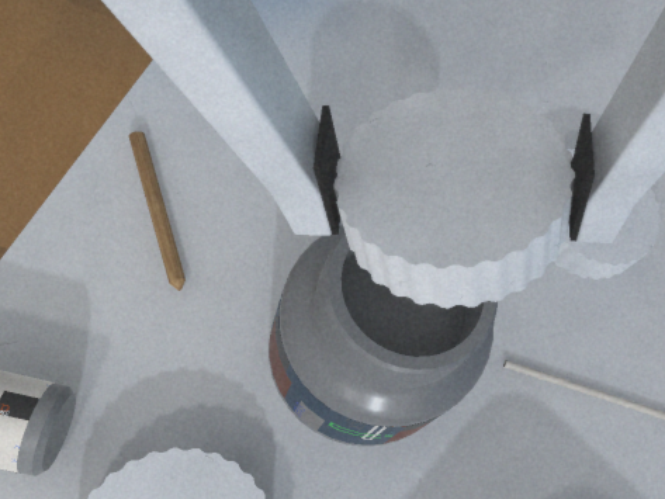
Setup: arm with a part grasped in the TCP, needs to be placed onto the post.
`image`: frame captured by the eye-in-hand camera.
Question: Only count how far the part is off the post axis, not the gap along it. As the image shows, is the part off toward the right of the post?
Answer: Yes
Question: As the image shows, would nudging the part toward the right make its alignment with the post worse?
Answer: Yes
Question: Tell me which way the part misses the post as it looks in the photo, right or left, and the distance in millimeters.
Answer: Right, 2.1 millimeters
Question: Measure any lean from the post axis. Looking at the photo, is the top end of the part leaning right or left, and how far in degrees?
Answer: Left, 20.6°
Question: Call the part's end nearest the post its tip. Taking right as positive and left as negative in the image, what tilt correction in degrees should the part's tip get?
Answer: -20.6°
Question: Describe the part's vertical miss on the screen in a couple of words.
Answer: Too far up
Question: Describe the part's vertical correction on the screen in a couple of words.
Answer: Move it down
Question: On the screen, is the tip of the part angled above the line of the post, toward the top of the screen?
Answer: No
